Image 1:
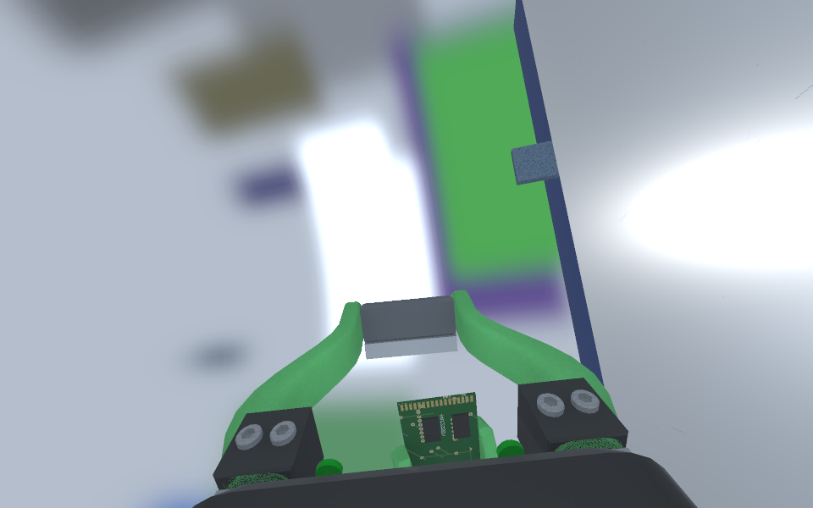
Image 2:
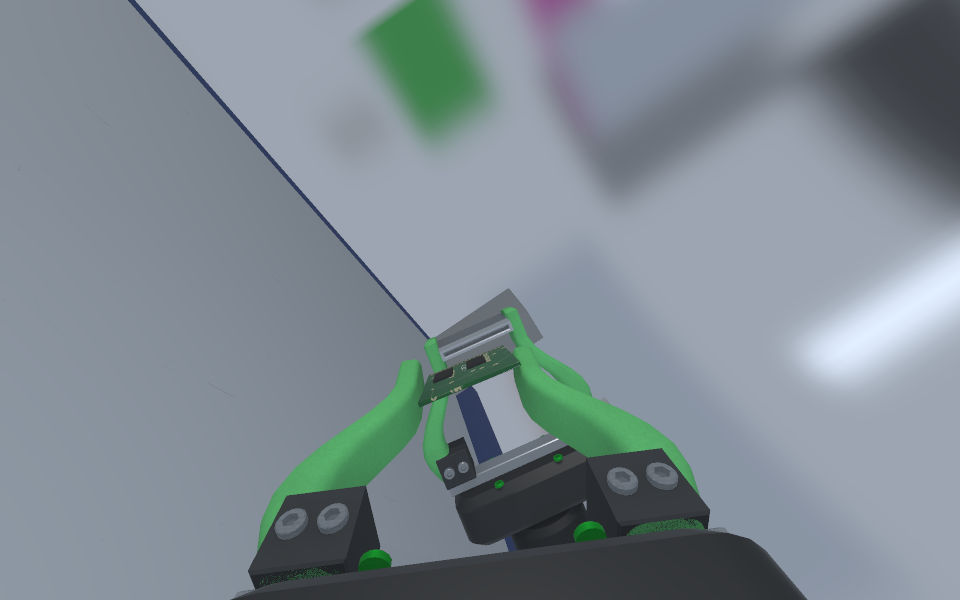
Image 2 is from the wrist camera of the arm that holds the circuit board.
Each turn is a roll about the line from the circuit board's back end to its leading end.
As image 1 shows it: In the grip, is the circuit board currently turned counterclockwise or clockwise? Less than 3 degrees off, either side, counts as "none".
clockwise
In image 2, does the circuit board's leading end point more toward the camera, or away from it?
away
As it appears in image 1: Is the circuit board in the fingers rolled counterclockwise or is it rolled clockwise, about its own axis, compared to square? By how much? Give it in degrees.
clockwise, 15 degrees
